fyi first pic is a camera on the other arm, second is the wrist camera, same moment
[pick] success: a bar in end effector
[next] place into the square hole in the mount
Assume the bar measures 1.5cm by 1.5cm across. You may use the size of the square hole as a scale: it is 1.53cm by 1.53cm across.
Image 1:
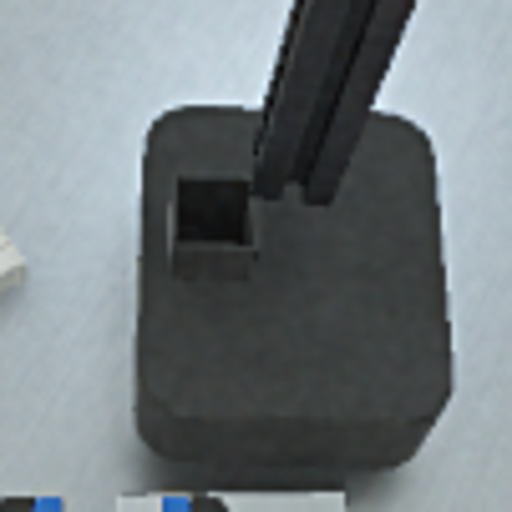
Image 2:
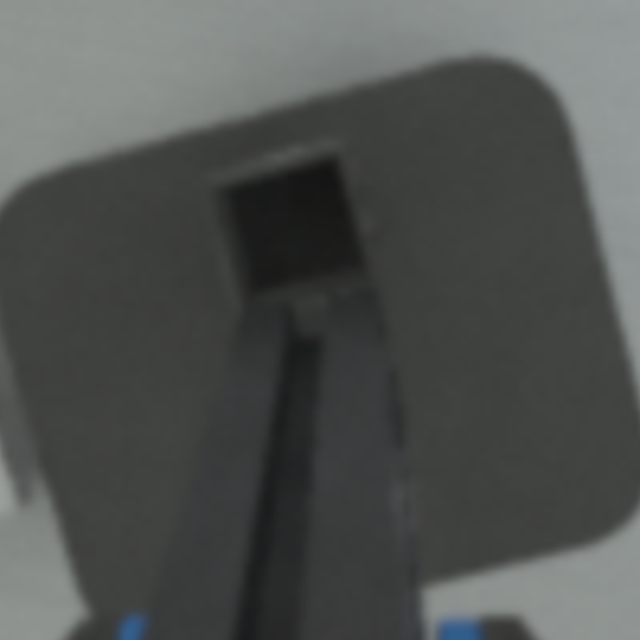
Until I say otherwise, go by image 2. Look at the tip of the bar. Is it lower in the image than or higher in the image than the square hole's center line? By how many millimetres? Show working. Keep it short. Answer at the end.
Leading end at (323, 363), square hole at (291, 235)
Gap along the axis ≈ 15.6 mm
Pushed straight in, it lands at (325, 343)
Its miss has a component of 107.6 px toward the bottom of the picture
Scale that way ≈ 8.57 px/mm
Offset = 107.6 / 8.57 = 12.6 mm
Answer: 12.6 mm lower
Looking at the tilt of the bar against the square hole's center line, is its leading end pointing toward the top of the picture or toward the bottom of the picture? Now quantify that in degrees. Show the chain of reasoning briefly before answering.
Leading end at (323, 363)
50 mm back along its center line: (313, 489)
If it were straight, that would be at (311, 457)
The difference has a component of 31.7 px toward the bottom of the picture
At about 11.85 px/mm, that's 31.7 / 11.85 = 2.7 mm
Its tail end leans asin(2.7 / 50) = 3° that way, so its leading end points toward the top of the picture
Answer: 3 degrees up
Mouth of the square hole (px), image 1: (215, 210)
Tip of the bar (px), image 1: (292, 168)
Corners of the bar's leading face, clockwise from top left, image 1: (254, 131), (332, 140), (330, 207), (250, 197)
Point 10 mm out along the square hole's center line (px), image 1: (219, 184)
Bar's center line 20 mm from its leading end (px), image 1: (313, 109)
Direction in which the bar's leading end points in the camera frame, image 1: [-0.05, 0.45, 0.89]
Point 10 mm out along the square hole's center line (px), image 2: (287, 243)
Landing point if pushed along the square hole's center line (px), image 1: (281, 210)
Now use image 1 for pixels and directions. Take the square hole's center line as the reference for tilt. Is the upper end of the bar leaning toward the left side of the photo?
No
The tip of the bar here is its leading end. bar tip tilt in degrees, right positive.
-3
